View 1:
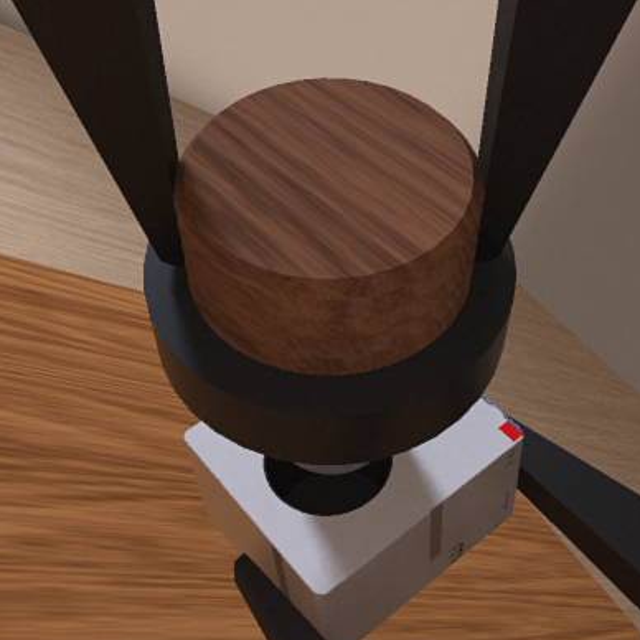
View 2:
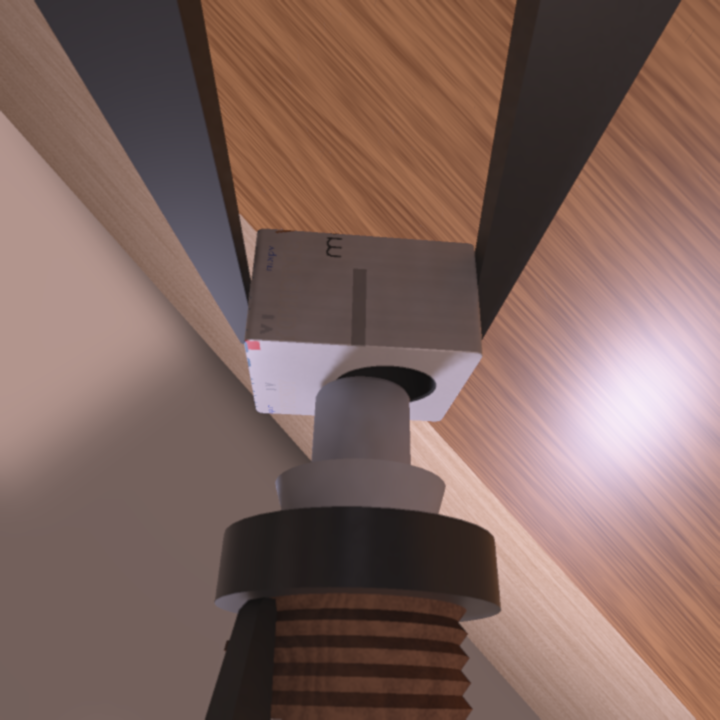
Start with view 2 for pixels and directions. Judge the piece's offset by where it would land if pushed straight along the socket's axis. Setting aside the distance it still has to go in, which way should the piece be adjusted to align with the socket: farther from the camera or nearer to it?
Nearer
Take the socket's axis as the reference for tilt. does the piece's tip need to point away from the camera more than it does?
no
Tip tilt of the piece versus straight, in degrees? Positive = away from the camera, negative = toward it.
+4°
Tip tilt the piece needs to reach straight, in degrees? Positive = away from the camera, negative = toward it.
-4°
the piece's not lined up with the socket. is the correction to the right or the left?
to the right
